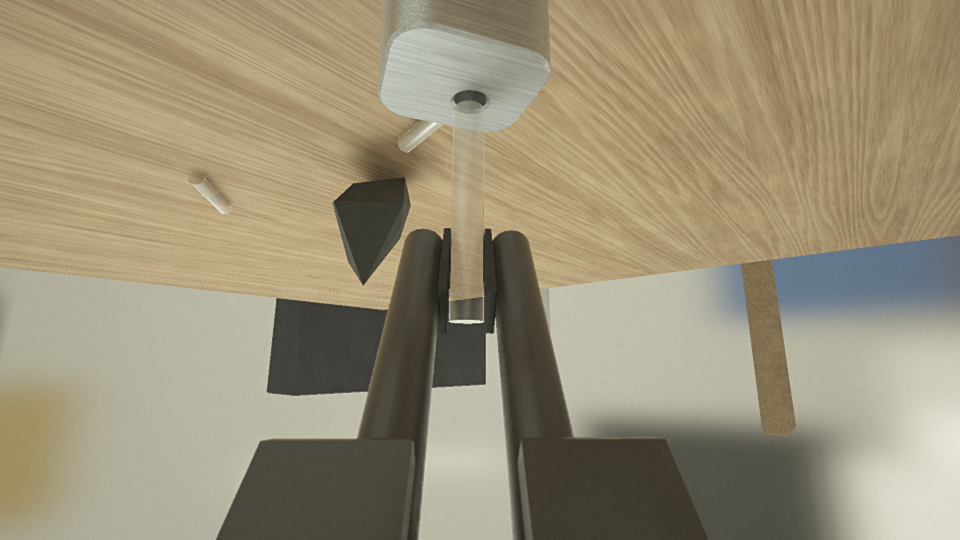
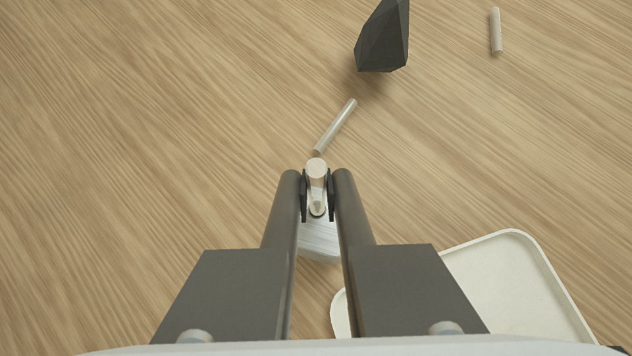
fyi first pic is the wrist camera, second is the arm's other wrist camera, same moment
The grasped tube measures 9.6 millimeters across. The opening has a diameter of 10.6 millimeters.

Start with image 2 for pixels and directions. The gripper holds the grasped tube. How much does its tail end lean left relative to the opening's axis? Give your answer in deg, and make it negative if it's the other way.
0
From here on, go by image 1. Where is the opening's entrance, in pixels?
[470, 102]
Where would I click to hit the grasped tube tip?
[469, 108]
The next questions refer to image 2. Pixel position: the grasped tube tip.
[317, 208]
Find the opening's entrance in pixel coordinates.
[316, 209]
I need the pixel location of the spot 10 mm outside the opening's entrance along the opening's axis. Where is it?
[316, 205]
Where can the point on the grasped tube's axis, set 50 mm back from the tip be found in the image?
[316, 181]
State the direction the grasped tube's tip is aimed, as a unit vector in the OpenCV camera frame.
[0.00, 0.37, 0.93]
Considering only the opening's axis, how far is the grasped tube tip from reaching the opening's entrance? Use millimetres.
2.2 mm
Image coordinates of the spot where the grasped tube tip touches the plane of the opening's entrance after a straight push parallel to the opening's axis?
[317, 209]
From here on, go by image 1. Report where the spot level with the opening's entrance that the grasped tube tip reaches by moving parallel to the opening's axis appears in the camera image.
[469, 102]
